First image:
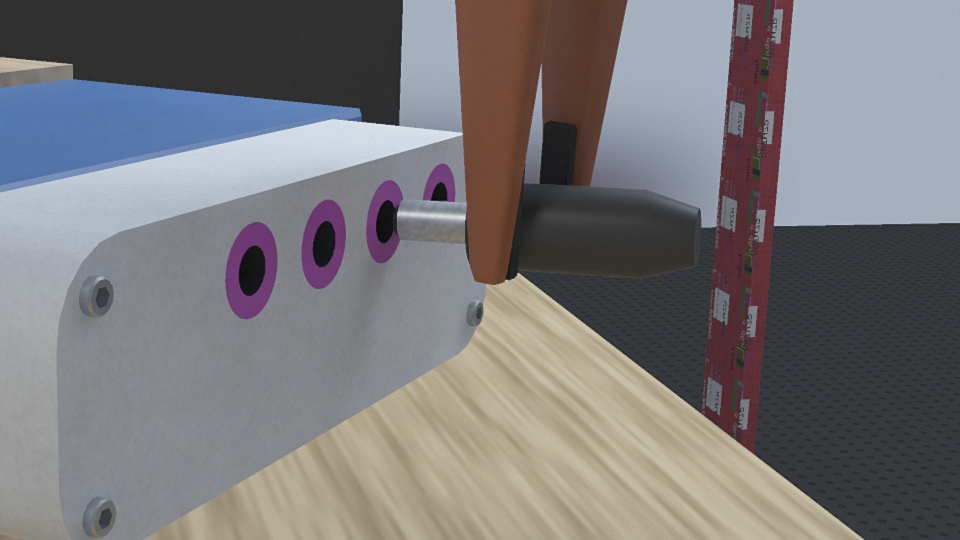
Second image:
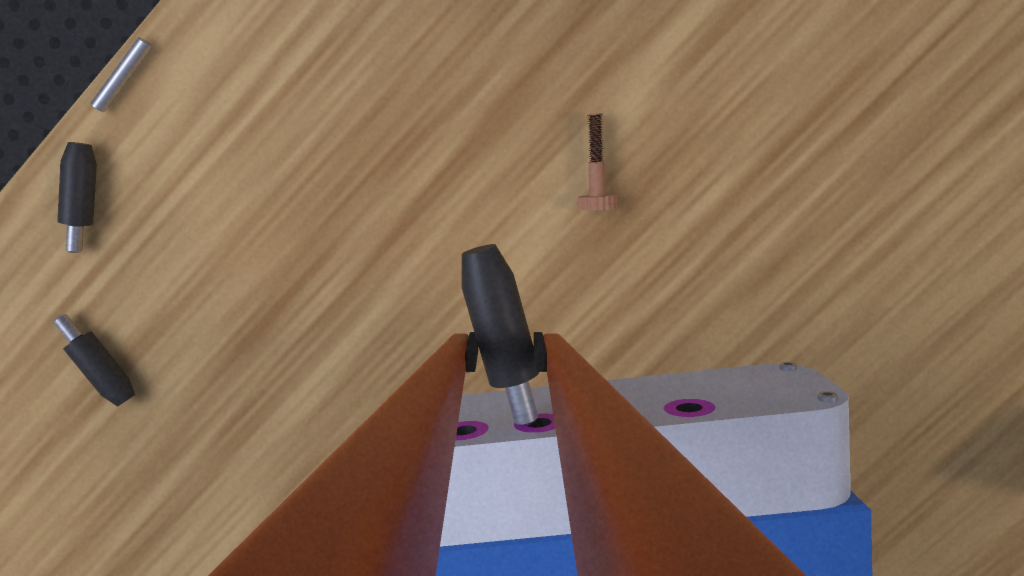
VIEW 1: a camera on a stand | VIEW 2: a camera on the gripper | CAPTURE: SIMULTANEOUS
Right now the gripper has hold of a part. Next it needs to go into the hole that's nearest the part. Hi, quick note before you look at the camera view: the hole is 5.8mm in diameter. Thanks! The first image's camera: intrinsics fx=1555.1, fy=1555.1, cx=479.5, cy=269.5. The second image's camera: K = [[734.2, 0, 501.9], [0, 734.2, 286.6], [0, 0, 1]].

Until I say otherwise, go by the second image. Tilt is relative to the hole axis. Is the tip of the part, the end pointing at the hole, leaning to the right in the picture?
Yes
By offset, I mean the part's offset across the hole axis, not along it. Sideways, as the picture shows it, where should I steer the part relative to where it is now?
Further right
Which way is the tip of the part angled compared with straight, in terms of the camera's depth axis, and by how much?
Away from the camera, 2°
